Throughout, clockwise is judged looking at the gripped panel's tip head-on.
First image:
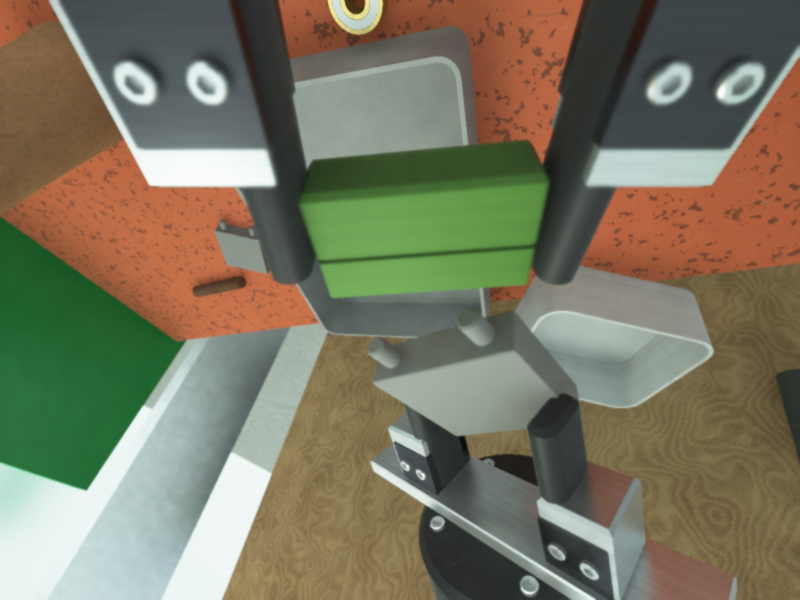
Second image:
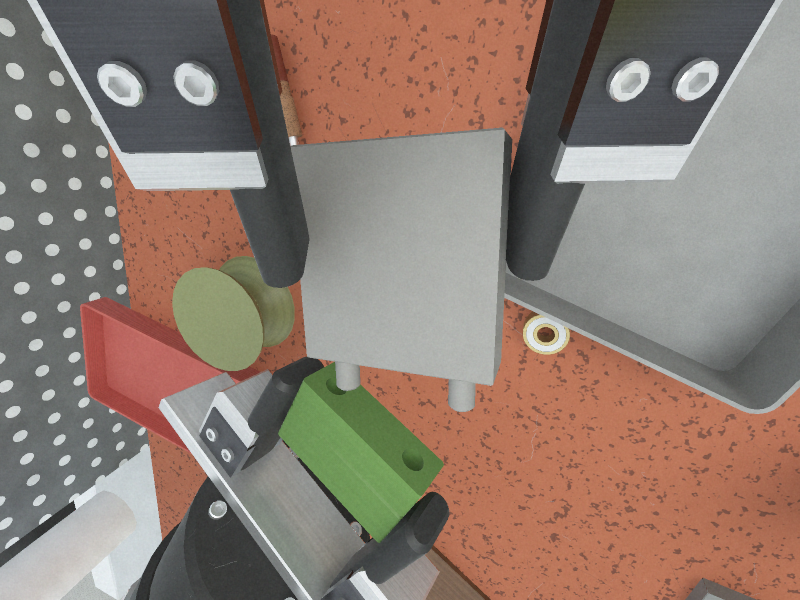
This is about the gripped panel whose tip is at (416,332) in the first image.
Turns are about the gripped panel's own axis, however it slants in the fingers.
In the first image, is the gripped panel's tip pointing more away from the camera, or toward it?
toward
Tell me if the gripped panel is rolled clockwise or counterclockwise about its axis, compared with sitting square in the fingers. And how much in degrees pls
24.3° counterclockwise
